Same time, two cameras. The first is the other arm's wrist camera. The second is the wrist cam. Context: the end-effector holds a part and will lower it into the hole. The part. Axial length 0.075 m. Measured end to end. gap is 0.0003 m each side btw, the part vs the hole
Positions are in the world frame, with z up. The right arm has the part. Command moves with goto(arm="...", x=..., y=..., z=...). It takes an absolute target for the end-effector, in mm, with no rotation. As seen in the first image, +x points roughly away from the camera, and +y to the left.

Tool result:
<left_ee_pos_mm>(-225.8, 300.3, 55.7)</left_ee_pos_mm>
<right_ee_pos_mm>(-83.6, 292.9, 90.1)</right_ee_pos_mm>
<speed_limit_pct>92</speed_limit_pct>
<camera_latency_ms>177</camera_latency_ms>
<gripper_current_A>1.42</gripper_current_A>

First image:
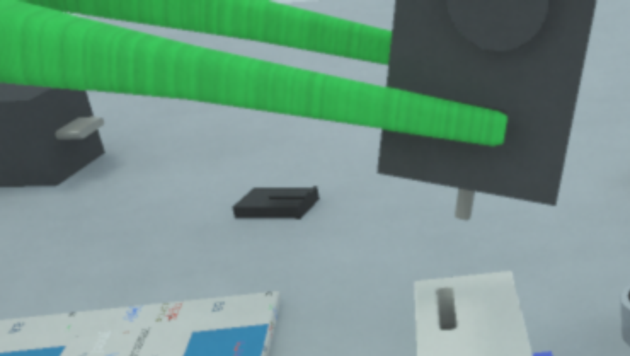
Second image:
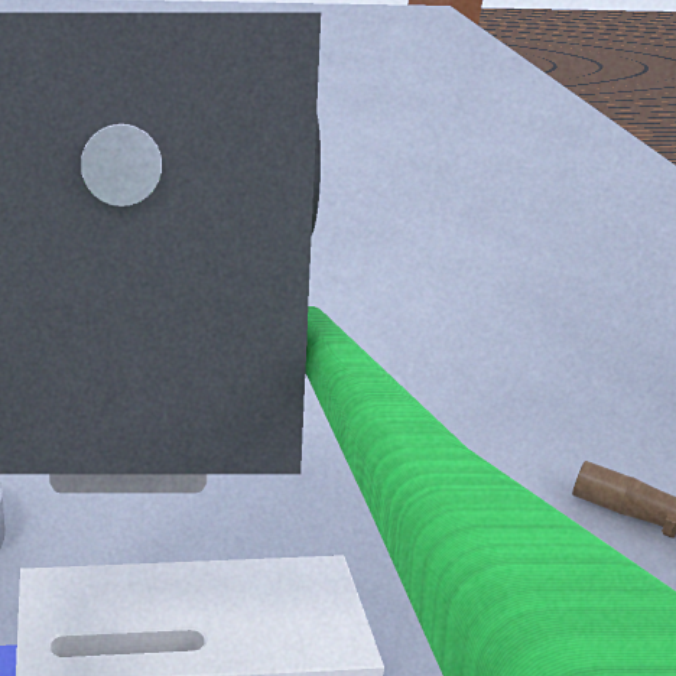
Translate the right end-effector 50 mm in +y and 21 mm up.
goto(arm="right", x=-83.6, y=342.9, z=111.1)

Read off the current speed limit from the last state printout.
92%
